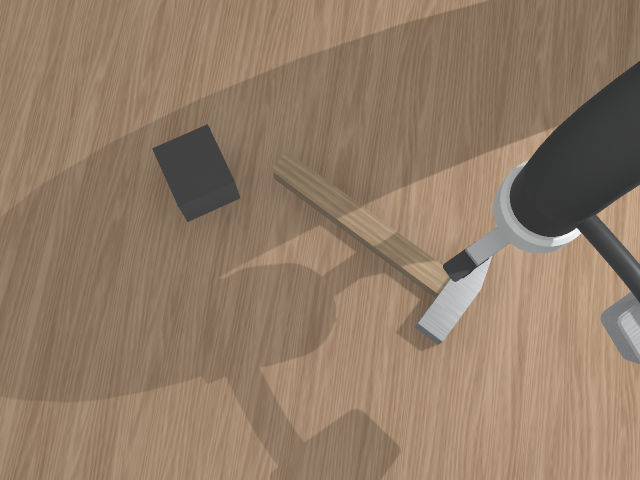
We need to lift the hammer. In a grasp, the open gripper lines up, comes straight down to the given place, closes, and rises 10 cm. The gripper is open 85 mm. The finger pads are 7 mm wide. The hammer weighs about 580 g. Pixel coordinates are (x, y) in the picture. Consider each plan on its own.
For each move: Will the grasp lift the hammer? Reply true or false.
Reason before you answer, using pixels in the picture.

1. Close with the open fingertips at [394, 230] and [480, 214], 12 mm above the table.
Way in: a finger hits the hammer at [387, 233].
Answer: false

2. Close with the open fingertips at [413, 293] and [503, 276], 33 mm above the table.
Way in: clear.
Between the pads: nothing. They close 5 mm short of it.
Answer: false
